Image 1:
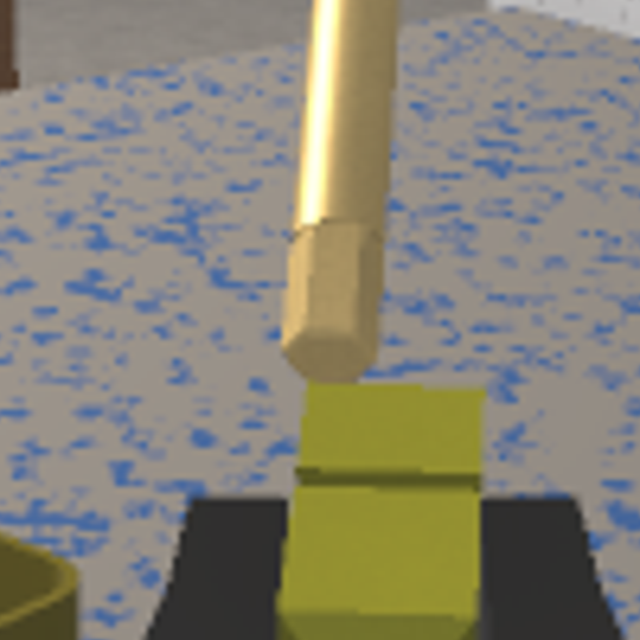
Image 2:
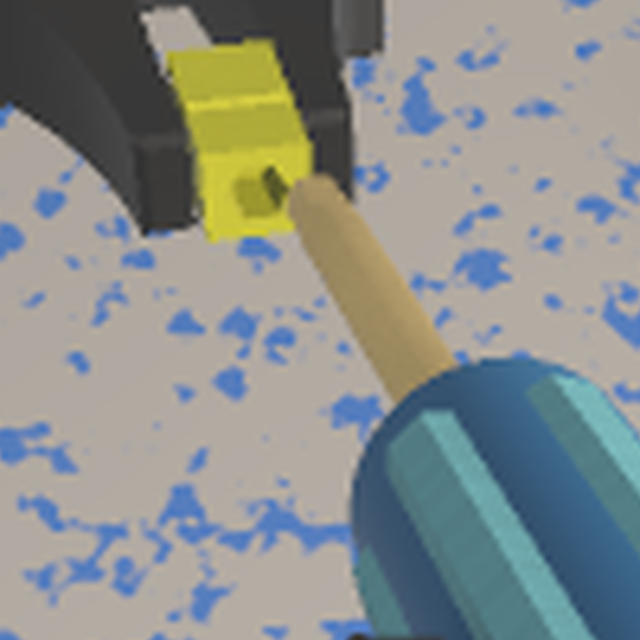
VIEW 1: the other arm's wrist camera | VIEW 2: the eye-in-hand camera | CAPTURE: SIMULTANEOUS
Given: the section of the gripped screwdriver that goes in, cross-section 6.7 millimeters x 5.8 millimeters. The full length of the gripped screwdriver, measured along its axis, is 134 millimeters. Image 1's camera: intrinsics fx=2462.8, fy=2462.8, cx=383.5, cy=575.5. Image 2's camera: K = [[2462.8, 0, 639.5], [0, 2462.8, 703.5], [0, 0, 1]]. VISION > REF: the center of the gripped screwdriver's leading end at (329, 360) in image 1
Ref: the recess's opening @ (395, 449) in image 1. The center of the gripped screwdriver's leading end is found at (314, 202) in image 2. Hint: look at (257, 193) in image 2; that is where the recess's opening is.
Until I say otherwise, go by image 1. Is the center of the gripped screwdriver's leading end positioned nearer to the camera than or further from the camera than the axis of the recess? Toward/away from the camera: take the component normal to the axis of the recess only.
Nearer
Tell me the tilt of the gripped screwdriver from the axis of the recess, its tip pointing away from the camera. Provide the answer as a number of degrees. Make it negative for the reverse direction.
14
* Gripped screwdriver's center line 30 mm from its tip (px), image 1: (352, 50)
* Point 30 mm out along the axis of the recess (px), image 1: (414, 205)
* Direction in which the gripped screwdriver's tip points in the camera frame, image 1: [-0.05, 0.82, -0.57]
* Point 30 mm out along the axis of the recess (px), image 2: (314, 354)
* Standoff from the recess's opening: 6.7 mm
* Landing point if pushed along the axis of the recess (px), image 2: (301, 168)
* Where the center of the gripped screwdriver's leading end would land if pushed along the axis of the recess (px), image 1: (322, 420)
